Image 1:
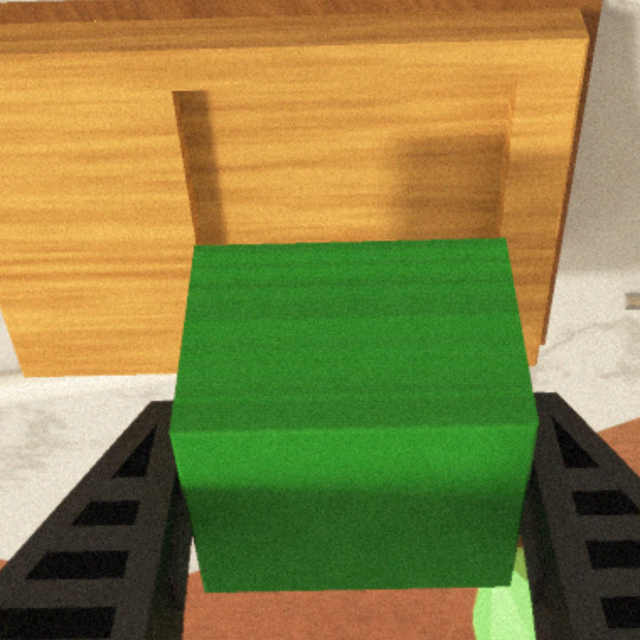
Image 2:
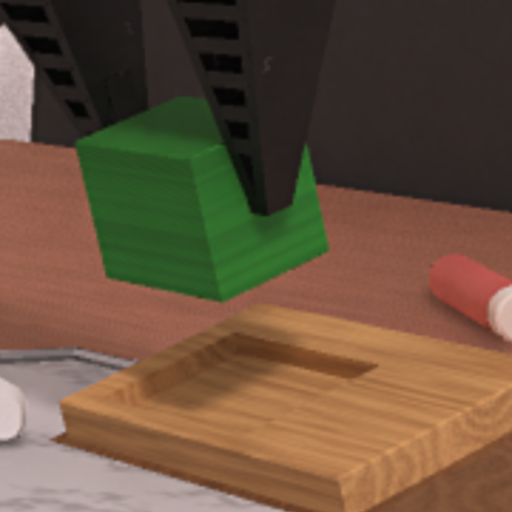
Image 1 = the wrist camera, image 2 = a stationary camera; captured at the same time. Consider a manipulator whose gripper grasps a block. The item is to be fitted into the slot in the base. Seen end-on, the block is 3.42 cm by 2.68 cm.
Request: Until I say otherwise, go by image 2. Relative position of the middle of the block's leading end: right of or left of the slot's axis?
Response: Right
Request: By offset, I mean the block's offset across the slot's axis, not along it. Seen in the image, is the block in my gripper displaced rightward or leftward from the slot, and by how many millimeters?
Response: Rightward, 0.7 mm
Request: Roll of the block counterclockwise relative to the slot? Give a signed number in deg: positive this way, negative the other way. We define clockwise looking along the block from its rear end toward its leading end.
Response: 0.0
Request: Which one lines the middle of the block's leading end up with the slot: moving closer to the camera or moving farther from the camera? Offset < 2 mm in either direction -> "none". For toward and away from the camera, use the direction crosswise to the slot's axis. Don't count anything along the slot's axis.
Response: none
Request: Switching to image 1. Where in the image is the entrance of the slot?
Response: [346, 204]
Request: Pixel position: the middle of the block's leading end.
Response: [351, 329]
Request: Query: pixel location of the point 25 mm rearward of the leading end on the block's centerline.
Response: [355, 492]
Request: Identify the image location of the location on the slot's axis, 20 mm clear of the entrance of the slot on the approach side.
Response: [348, 304]
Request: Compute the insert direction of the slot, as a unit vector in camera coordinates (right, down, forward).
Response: [-0.01, -0.76, 0.65]
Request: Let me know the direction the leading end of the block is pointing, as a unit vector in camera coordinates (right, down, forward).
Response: [-0.01, -0.76, 0.65]
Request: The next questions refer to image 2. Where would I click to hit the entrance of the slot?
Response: [239, 381]
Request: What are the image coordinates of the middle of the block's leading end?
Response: [216, 266]
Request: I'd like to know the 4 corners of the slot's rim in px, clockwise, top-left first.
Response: [102, 397], [234, 332], [380, 365], [244, 435]
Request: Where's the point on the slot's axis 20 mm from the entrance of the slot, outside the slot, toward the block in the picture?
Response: [217, 285]
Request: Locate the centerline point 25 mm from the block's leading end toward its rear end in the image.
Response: [188, 142]
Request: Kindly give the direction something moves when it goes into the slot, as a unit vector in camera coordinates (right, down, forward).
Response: [0.25, 0.94, 0.23]
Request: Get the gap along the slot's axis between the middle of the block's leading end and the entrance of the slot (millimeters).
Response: 23.4 mm
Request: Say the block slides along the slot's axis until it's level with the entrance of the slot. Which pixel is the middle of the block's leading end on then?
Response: [242, 379]
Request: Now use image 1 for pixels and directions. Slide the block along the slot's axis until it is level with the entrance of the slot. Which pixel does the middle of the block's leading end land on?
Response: [348, 211]
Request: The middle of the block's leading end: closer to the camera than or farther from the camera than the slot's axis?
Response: Farther
